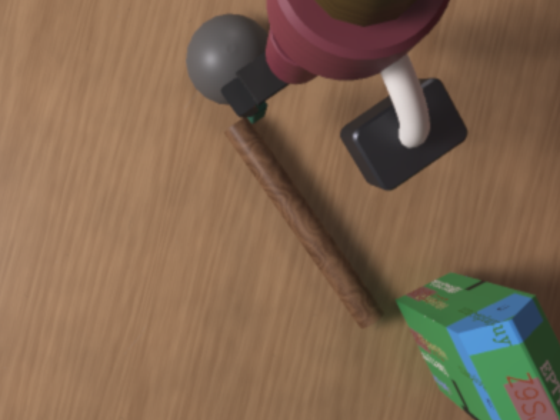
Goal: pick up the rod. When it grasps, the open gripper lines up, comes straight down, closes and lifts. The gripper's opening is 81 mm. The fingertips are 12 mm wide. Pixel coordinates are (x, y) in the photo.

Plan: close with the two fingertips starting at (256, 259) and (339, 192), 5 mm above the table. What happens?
It's held firmly, and lifts cleanly.
